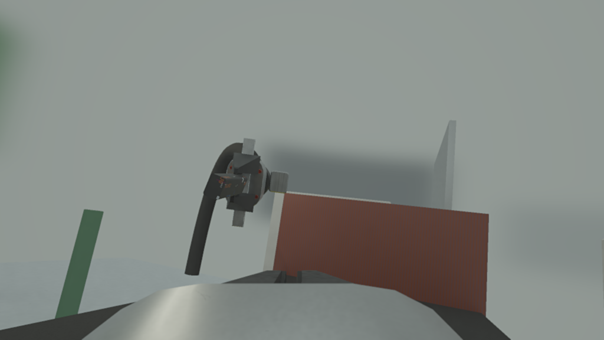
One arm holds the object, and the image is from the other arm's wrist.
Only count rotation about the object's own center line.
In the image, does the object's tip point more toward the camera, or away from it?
Toward
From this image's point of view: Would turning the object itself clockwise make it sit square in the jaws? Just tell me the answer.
No
